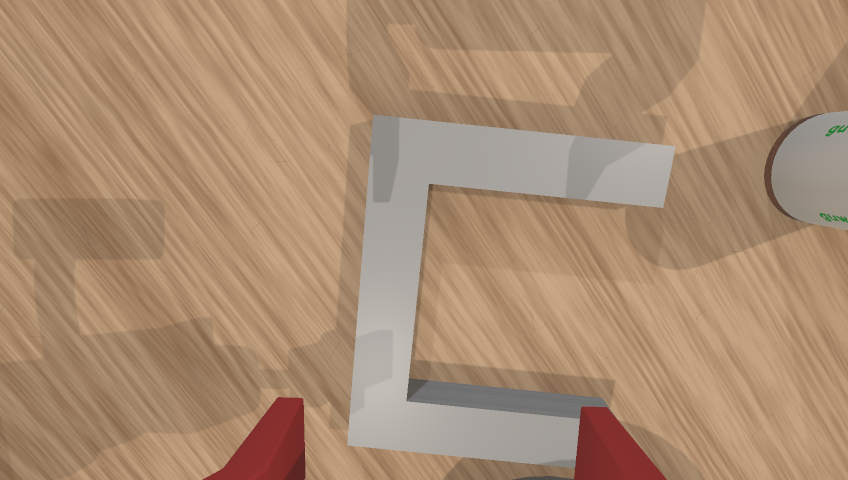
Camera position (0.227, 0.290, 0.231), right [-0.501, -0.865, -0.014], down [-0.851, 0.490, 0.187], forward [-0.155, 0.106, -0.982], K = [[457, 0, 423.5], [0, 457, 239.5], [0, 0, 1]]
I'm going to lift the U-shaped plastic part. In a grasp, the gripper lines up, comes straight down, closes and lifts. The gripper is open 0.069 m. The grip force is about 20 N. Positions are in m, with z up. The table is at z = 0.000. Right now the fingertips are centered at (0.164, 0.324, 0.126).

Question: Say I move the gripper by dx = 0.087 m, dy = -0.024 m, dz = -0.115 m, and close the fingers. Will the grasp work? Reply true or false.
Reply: false
